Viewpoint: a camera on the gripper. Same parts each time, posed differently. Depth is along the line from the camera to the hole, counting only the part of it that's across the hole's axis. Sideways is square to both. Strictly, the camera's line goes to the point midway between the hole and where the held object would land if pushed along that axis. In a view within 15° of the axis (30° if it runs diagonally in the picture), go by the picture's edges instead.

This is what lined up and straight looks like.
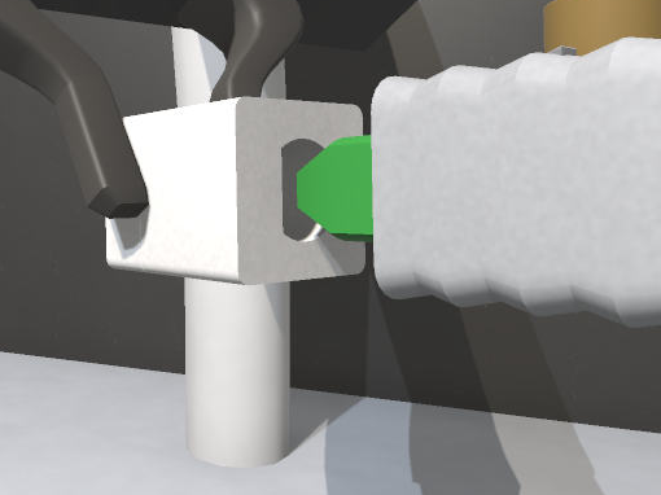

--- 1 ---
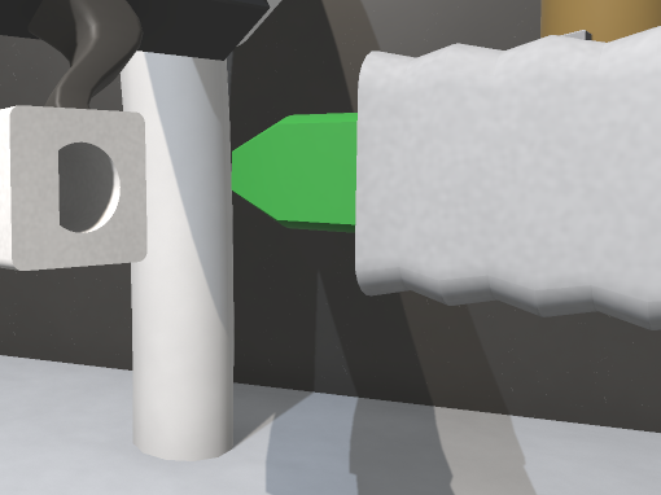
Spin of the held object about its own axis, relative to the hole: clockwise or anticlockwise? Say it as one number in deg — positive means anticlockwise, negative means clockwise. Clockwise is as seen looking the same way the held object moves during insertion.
1
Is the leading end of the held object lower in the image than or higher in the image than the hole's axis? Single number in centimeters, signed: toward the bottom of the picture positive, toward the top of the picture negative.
-0.11
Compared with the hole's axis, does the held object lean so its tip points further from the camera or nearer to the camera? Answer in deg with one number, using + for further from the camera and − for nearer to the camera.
-14
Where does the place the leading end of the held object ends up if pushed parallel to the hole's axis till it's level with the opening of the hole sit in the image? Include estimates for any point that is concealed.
[99, 178]
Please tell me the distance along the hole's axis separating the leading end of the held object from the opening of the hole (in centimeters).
2.71 cm

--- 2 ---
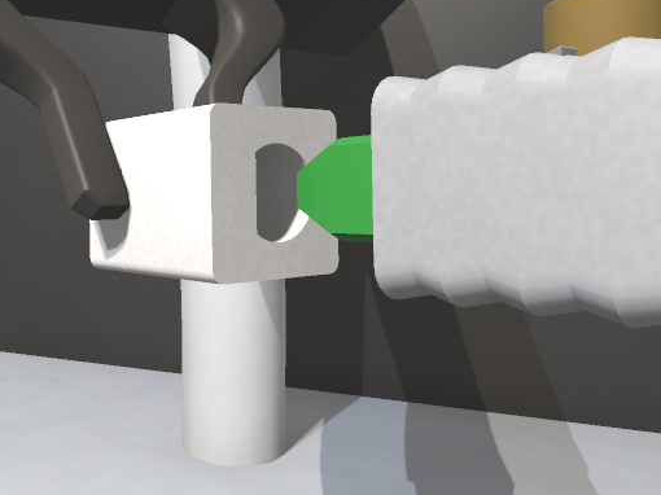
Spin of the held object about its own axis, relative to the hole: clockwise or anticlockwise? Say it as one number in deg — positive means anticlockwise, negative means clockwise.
0
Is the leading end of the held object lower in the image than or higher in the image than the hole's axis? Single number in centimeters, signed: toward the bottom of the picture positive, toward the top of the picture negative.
-0.02
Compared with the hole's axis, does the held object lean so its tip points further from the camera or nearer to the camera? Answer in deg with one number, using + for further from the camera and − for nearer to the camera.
0
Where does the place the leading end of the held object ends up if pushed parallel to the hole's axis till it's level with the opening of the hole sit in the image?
[278, 190]
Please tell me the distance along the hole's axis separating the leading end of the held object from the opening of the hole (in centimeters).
0.43 cm

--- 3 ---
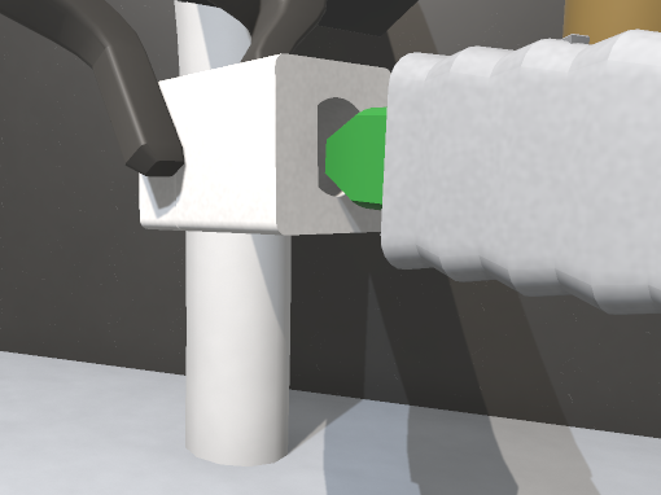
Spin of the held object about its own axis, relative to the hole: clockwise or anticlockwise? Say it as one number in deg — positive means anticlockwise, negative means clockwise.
1
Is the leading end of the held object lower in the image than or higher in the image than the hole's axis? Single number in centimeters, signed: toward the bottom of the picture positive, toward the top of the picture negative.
0.11
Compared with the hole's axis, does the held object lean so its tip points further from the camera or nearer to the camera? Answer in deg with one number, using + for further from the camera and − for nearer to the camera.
7
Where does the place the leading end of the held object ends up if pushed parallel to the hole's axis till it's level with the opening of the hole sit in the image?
[331, 156]
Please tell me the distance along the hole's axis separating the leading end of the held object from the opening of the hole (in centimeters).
0.05 cm

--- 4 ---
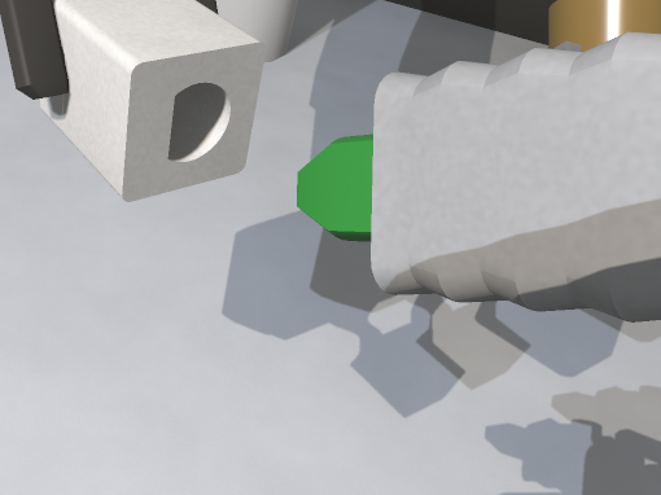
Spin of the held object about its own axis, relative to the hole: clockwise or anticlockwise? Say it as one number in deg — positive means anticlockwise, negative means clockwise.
-18
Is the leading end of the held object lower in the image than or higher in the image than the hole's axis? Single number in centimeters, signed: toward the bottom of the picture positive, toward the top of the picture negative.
-0.24
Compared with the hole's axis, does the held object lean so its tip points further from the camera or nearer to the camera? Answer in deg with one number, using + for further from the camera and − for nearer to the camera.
17
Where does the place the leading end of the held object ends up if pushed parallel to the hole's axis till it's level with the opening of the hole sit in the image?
[206, 110]
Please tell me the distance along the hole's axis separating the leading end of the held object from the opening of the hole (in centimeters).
2.05 cm

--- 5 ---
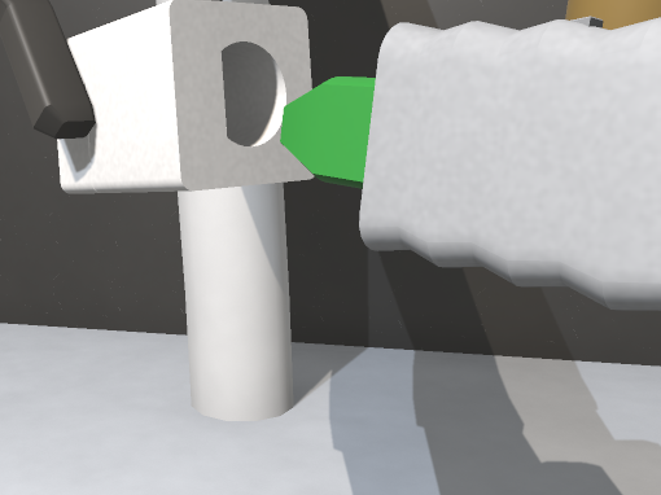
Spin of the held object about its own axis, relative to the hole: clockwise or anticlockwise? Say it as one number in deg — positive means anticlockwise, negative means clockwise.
-4
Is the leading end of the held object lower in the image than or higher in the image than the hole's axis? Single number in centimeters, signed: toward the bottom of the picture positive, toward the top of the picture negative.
0.41
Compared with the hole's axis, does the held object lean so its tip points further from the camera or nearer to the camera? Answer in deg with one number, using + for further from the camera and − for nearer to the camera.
-3
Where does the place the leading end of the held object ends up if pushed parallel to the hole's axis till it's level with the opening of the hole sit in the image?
[270, 127]
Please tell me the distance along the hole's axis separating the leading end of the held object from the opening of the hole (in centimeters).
0.32 cm
